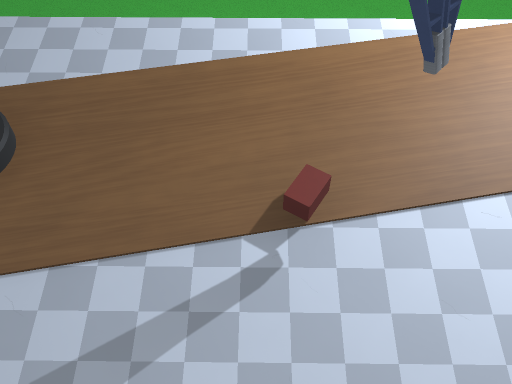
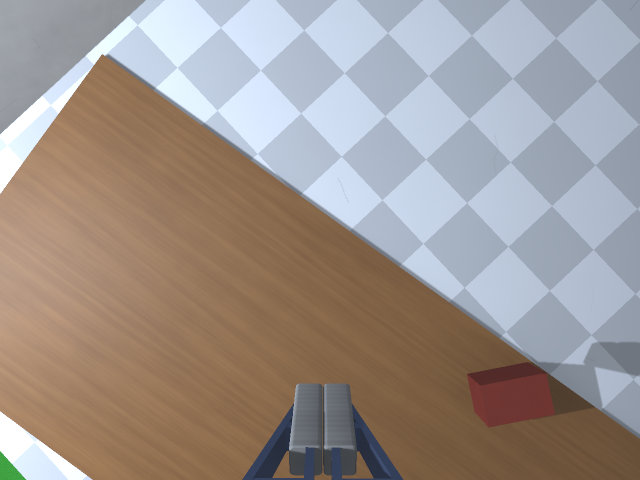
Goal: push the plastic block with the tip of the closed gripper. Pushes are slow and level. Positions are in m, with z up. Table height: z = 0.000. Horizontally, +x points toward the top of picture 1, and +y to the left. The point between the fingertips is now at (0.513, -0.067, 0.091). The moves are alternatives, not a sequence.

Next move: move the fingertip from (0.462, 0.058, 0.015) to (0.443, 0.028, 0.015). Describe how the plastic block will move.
It slides, and turns counterclockwise by about 40° (seen from above).

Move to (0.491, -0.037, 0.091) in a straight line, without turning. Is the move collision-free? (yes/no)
yes

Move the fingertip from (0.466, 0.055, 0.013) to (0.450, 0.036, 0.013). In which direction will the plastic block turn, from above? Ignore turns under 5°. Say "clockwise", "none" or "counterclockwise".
counterclockwise

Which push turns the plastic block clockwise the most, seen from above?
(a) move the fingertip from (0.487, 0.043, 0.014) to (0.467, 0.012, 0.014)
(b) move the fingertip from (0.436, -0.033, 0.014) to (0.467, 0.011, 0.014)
(a)

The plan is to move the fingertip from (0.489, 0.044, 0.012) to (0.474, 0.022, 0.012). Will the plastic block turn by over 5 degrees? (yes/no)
yes

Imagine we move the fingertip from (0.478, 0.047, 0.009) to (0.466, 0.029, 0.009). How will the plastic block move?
It slides, and turns clockwise by about 10° (seen from above).

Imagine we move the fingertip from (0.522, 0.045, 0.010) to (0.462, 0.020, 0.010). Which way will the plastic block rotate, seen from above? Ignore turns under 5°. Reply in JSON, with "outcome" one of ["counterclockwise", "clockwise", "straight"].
{"outcome": "clockwise"}
